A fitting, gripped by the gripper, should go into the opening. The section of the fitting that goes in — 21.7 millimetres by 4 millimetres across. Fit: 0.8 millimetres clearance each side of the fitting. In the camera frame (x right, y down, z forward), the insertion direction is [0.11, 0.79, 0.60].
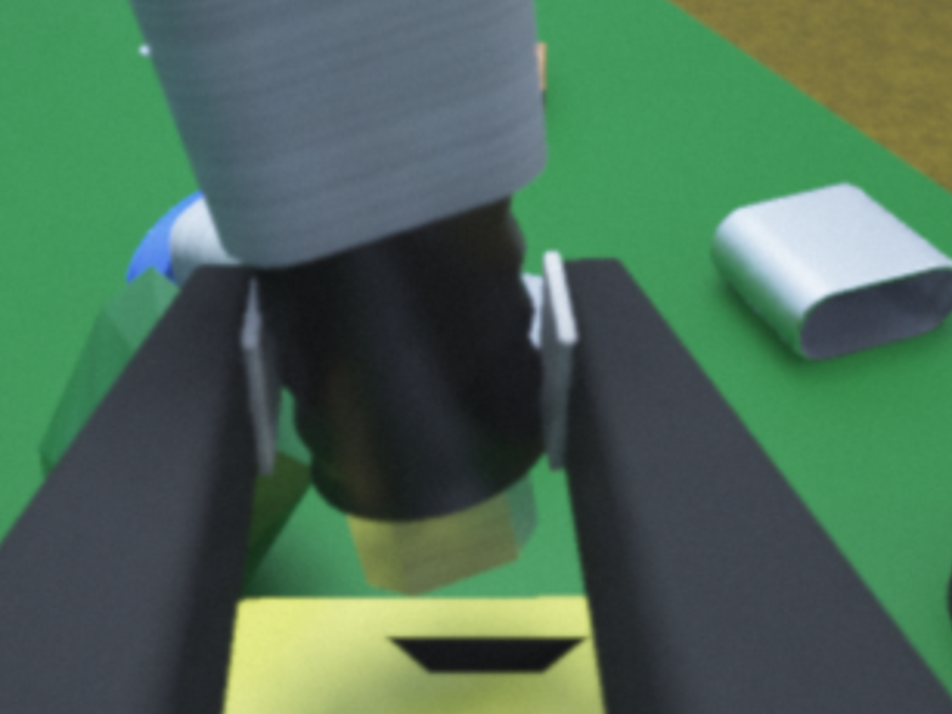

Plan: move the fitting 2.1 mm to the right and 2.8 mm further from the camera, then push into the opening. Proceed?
Not yet. That move goes the wrong way. Swing the fitting's rear end 5.3 degrees to the right, pivoting on its tip. Turn it 20.6 degrees clockwise, as seen from its rear end. Move the fitting 2.1 mm to the right and 2.8 mm nearer to the camera. Then guide it straight in.
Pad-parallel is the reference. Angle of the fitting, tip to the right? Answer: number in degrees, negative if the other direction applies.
10.1
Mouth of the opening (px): (485, 654)
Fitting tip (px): (460, 568)
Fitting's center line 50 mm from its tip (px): (372, 197)
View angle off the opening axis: 37.9 degrees
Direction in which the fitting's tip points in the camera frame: [0.20, 0.79, 0.58]
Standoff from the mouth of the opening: 12.6 mm
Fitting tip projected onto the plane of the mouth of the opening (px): (466, 637)
